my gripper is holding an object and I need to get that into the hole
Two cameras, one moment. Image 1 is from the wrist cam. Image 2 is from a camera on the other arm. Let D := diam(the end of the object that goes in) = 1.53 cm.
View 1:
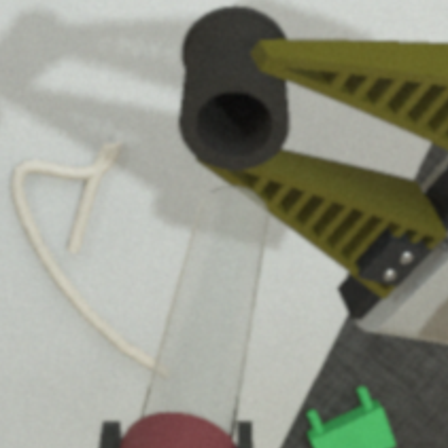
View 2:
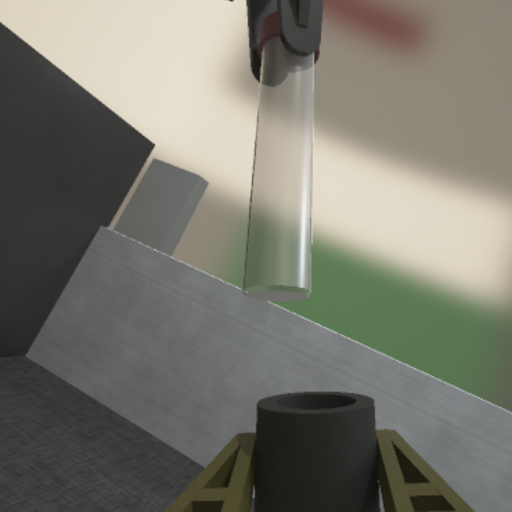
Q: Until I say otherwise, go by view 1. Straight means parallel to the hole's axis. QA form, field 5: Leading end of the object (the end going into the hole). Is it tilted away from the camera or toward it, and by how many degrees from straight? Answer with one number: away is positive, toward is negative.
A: 5°
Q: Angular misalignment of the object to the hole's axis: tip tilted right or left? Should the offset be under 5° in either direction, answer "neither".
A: Right
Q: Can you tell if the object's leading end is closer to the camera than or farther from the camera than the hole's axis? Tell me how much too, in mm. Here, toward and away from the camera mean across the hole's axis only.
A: Farther, 9.7 mm
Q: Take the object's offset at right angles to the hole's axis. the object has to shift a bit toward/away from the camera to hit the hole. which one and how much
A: toward, 9.7 mm
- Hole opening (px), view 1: (234, 124)
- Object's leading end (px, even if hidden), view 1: (233, 214)
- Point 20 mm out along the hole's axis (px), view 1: (233, 173)
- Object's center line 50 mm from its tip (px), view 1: (199, 369)
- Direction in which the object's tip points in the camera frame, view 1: [0.15, -0.72, 0.68]
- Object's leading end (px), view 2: (276, 296)
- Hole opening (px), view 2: (315, 401)
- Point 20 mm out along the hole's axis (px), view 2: (314, 303)
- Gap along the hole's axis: 21.4 mm
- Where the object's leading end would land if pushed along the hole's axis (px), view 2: (275, 406)
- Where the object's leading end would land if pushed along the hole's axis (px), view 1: (234, 160)
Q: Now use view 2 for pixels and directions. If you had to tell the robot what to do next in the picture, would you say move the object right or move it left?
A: I'd say move it right.
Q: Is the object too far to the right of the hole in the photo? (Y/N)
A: N
